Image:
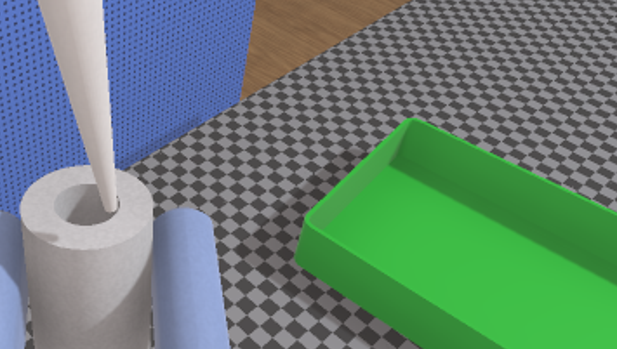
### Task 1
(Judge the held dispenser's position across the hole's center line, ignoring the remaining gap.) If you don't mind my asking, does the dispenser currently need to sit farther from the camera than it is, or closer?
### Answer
farther
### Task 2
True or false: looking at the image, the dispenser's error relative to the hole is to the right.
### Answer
True
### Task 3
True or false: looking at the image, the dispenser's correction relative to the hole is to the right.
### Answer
False
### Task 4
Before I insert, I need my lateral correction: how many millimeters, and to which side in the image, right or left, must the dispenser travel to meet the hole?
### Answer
3.9 mm, left
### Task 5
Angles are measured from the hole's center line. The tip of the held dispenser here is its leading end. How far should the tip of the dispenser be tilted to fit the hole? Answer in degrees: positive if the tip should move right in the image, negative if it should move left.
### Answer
-8.1°
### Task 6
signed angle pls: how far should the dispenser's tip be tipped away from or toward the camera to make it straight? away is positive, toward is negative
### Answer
+3.2°
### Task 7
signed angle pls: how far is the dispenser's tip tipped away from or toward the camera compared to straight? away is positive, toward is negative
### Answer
-3.2°
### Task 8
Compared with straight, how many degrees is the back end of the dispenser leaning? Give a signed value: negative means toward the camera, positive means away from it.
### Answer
+3.2°
